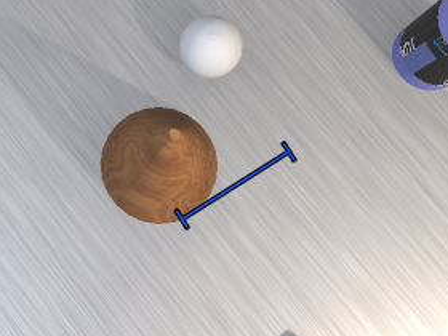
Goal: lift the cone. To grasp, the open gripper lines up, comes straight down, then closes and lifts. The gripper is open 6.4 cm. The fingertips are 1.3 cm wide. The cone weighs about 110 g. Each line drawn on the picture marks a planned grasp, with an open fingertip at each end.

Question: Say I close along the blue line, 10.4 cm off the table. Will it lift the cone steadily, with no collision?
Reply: No.
